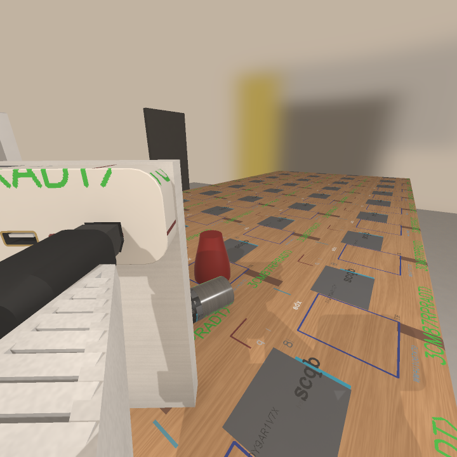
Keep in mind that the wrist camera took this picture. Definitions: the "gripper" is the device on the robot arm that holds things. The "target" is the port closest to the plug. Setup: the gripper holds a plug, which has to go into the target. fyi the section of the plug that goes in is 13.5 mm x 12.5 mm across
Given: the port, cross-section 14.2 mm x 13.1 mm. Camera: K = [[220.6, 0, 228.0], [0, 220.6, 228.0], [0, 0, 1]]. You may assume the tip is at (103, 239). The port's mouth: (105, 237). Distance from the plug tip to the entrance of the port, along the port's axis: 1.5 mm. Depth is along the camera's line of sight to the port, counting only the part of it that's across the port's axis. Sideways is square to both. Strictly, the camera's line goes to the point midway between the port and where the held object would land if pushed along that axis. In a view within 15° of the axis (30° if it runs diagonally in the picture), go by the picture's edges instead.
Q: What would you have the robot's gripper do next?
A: It's lined up and straight, so push it straight in.
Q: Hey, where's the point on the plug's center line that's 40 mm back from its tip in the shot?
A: (10, 309)
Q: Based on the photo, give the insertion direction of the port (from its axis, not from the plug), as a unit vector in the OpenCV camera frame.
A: [-0.01, -0.35, 0.94]
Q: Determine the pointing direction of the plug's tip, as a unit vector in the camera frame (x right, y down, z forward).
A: [-0.01, -0.35, 0.94]
